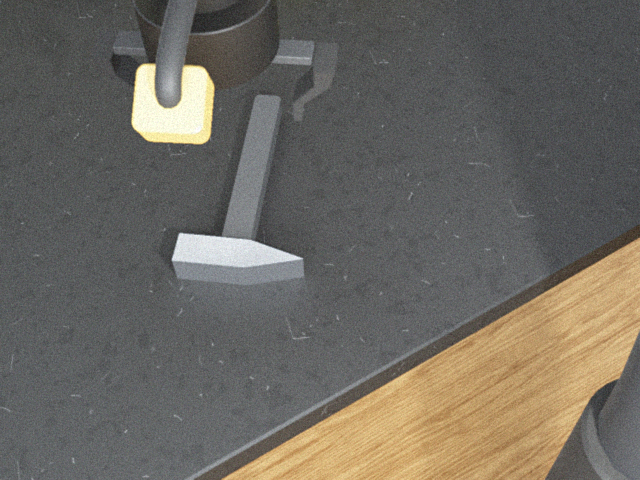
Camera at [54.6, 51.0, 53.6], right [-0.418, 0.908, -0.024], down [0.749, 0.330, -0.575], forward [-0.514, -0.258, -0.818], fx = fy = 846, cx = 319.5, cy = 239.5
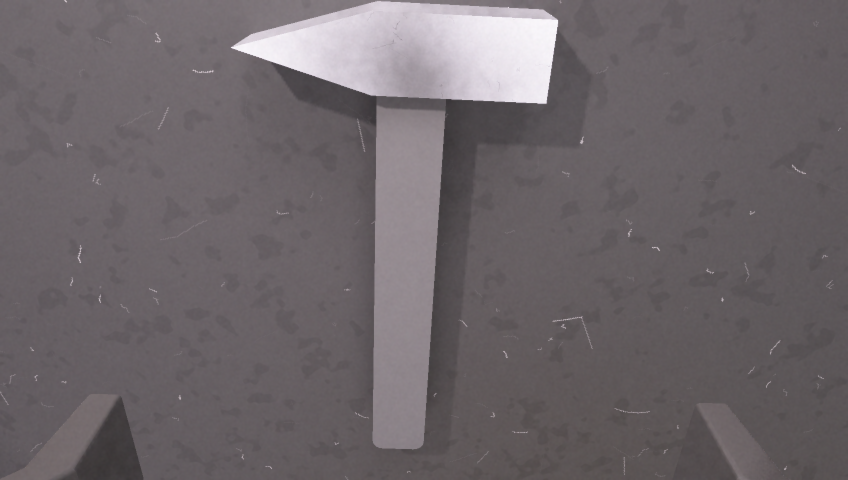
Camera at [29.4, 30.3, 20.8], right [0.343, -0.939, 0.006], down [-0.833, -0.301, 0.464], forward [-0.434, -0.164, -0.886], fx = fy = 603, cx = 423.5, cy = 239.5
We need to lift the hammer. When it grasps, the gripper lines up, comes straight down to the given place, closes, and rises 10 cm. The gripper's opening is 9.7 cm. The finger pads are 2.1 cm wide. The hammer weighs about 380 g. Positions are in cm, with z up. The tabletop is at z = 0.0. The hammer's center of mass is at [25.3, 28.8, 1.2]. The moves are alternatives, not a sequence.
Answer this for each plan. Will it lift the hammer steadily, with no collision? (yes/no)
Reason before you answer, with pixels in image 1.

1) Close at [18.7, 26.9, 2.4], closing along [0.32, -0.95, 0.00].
Open fingertips: [187, 166] and [309, 174]
Their height above the table: 2.4 cm
Way in: clear.
Between the pads: nothing. They close 0.6 cm short of it.
Answer: no

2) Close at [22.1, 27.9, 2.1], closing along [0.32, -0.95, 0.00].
Open fingertips: [177, 204] and [302, 212]
Their height above the table: 2.1 cm
Way in: clear.
Between the pads: nothing. They close 0.3 cm short of it.
Answer: no
